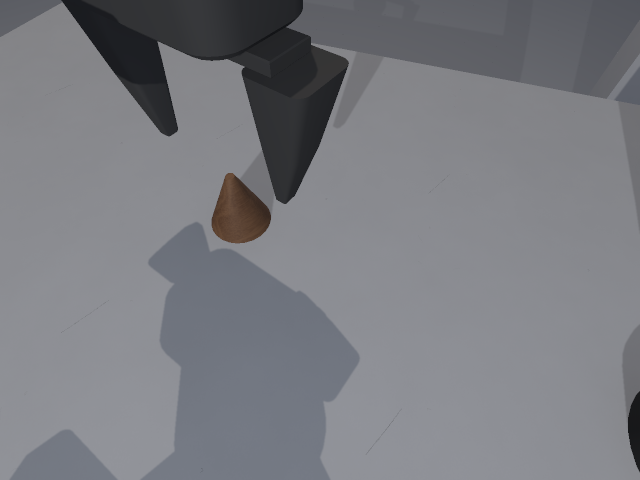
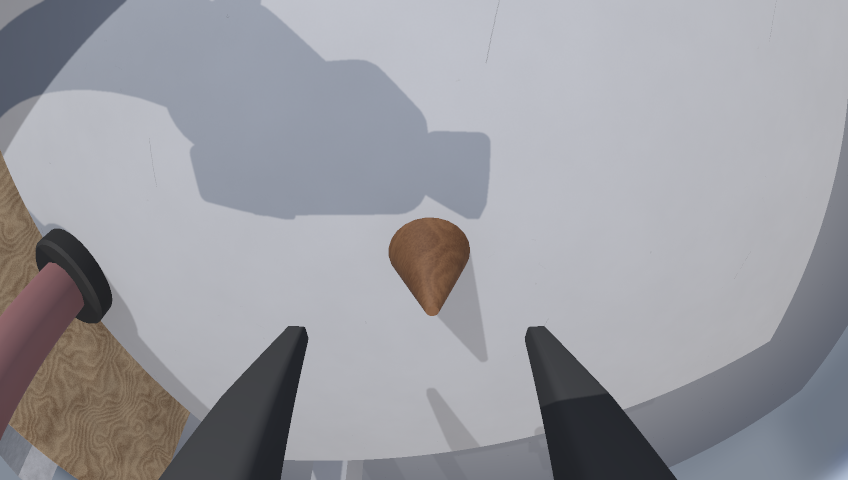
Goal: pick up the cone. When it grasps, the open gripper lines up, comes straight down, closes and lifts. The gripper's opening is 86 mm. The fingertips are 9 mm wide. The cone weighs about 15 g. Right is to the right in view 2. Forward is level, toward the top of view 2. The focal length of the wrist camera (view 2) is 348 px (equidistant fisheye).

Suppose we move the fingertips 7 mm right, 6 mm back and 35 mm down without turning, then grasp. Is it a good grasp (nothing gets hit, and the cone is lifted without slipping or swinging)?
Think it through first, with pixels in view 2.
Open fingertips: (339, 287) and (519, 287)
Their height above the table: 30 mm
Way in: clear.
The fingers overlap it by 15 mm from their tips.
Width at the pads: 17 mm
Once gripped, the pads press on it about 25° from head-on.
Weight: about 15 g
Center of mass: (430, 267), 1 mm horizontally from the middle of where it's gripped
The pads can hold that.
Answer: Yes.

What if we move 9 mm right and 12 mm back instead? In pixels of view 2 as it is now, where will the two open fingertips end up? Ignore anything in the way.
(333, 353) and (539, 350)

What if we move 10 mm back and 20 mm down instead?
(321, 316) and (511, 316)

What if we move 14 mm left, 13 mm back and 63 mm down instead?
(315, 263) and (469, 264)

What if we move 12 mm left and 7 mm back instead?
(283, 342) and (494, 346)
